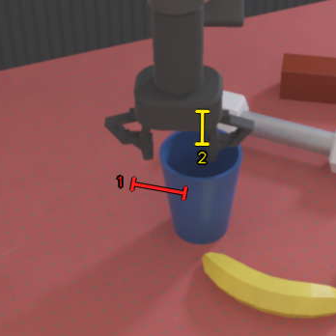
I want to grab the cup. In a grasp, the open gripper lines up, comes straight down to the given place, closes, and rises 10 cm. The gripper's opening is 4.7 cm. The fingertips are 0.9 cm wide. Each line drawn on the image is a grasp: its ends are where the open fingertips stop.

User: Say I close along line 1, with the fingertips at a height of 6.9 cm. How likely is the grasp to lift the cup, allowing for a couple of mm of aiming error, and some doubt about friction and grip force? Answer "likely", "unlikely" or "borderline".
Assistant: unlikely
